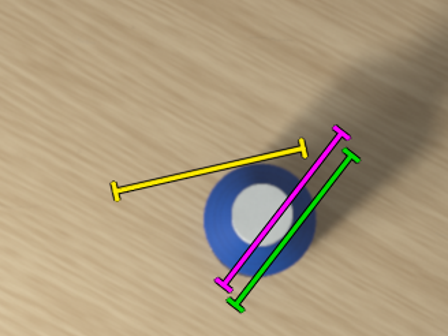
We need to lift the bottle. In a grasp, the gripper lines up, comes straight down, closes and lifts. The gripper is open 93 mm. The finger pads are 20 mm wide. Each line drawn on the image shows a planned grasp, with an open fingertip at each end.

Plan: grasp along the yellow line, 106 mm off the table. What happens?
The fingers miss it, and close on air.
